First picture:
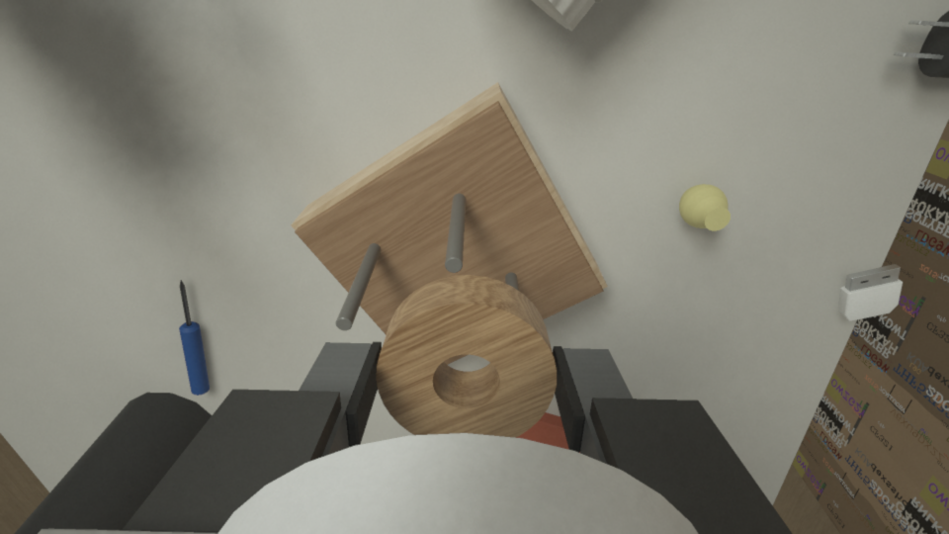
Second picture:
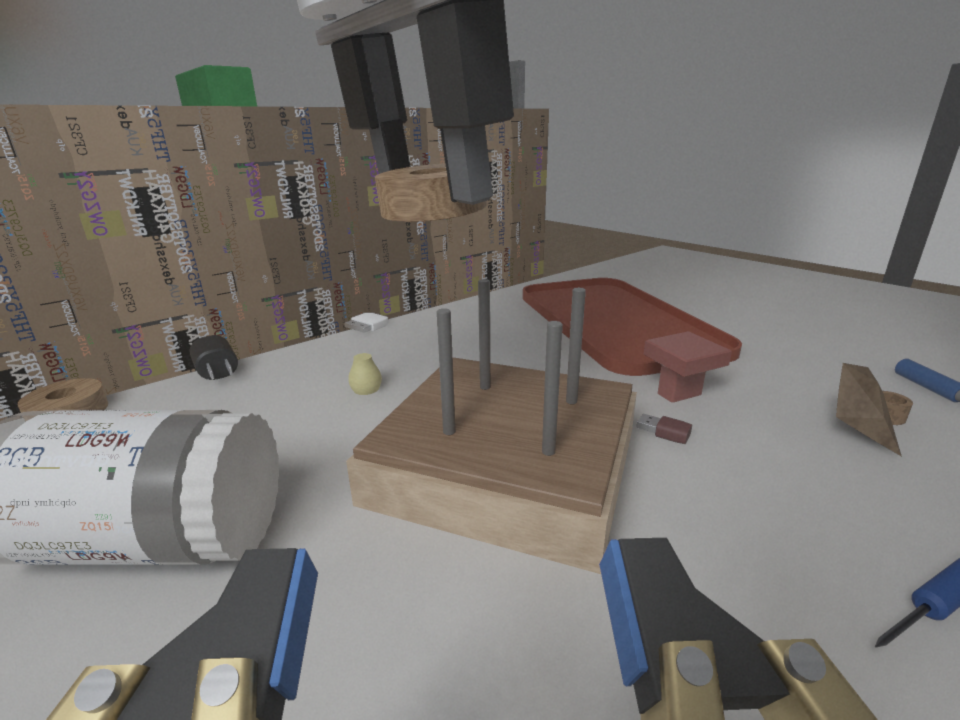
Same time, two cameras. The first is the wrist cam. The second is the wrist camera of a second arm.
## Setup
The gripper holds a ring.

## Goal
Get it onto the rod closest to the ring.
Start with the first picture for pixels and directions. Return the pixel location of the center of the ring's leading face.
(467, 346)
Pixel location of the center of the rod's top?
(453, 265)
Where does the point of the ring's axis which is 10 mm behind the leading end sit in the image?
(466, 368)
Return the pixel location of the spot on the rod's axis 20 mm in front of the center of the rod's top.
(451, 296)
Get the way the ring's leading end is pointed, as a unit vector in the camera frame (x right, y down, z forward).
[0.01, -0.43, 0.90]
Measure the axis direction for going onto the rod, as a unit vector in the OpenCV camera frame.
[0.01, -0.51, 0.86]
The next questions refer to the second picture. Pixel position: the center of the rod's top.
(443, 310)
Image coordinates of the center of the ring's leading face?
(434, 209)
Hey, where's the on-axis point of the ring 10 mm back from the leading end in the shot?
(431, 184)
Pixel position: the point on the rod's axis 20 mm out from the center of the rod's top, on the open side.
(441, 266)
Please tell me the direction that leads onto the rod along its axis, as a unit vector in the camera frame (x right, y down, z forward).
[0.02, 0.91, 0.42]
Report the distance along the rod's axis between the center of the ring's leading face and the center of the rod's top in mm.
44 mm
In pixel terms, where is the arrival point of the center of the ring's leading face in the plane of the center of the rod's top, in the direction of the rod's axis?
(439, 306)
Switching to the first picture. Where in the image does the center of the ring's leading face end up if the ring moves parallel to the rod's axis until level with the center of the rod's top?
(469, 269)
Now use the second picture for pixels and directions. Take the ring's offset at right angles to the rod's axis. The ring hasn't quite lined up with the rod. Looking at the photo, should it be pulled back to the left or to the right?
It should be pulled back to the right.
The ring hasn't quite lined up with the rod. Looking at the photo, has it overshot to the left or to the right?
It has overshot to the left.
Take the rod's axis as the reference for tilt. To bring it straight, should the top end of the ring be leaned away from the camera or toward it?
Lean it 2.6 degrees away from the camera.
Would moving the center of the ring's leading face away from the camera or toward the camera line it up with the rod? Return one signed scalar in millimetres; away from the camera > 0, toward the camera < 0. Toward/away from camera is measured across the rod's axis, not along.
-6
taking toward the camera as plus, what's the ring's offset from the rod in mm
-6 mm
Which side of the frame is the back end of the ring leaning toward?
Left
